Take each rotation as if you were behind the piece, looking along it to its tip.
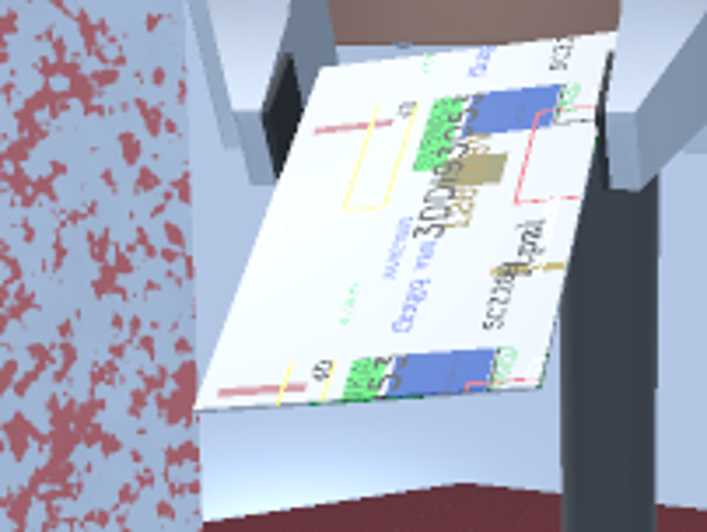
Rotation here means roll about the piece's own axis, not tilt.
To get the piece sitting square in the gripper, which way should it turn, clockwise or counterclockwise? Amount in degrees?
8° counterclockwise
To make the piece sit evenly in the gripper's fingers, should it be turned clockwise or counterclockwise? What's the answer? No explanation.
Counterclockwise
